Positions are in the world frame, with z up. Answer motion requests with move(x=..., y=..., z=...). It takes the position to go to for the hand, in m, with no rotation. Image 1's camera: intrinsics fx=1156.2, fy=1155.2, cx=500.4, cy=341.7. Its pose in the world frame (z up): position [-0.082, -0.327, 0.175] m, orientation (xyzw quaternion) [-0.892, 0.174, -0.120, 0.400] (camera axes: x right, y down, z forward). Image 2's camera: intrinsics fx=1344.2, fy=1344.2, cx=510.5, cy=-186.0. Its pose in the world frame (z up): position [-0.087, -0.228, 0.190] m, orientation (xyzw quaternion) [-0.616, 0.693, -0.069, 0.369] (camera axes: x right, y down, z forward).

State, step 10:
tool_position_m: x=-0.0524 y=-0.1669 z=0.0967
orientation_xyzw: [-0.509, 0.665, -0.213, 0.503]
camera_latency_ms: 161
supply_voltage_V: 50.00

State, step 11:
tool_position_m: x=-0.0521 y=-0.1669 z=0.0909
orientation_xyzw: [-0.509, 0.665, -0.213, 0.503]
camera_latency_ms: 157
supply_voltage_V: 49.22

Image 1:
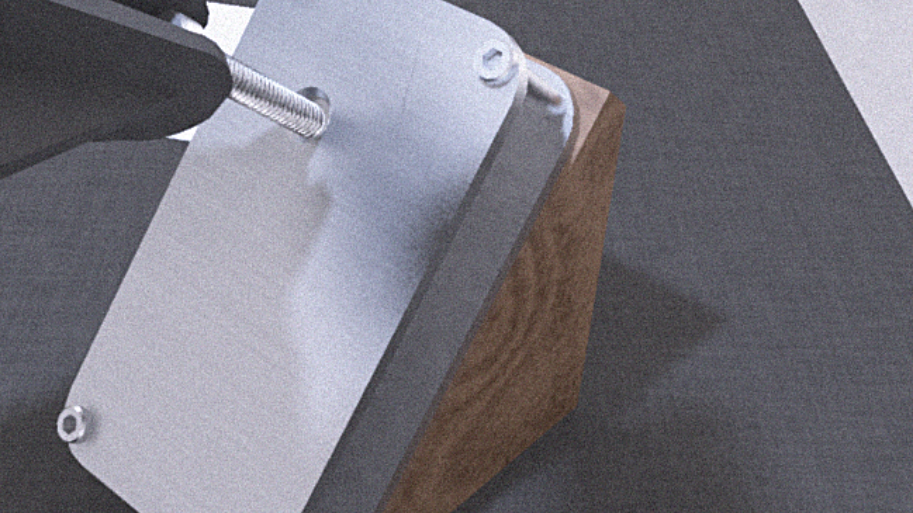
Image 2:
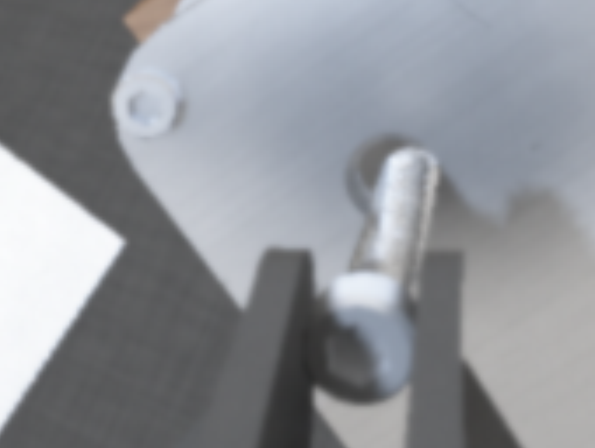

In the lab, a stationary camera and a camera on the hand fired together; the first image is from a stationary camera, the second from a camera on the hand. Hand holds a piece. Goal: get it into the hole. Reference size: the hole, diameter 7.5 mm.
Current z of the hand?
0.0909
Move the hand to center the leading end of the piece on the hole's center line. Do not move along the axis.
move(x=-0.0525, y=-0.1650, z=0.0915)
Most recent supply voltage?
49.22 V
